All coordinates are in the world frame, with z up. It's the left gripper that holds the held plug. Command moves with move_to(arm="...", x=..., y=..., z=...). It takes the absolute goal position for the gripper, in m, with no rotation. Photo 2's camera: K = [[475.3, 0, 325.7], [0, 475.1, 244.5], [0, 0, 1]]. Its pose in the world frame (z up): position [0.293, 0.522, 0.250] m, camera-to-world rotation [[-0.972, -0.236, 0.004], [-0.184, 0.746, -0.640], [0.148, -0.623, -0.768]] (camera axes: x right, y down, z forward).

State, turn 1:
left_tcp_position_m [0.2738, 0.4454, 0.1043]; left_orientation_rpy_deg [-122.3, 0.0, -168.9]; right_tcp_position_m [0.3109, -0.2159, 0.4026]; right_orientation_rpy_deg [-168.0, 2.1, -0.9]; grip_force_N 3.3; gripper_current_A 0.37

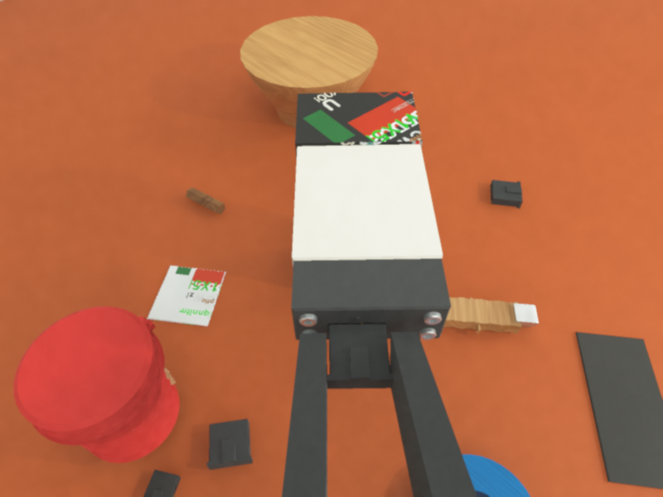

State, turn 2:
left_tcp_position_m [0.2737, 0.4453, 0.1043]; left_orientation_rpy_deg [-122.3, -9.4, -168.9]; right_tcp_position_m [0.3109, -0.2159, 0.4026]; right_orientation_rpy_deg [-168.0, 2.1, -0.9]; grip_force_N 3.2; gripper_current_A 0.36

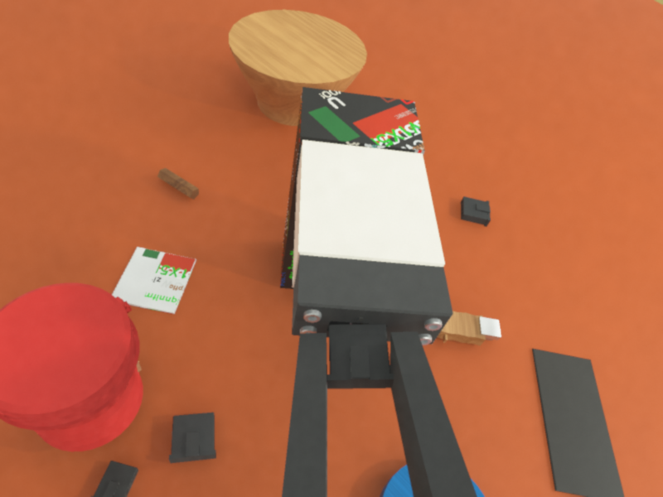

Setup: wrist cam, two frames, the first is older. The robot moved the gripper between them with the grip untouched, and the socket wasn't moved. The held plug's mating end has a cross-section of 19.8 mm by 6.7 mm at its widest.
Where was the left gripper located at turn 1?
[0.2738, 0.4454, 0.1043]
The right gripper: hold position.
move_to(arm="right", x=0.3109, y=-0.2159, z=0.4026)
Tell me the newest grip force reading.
3.2 N
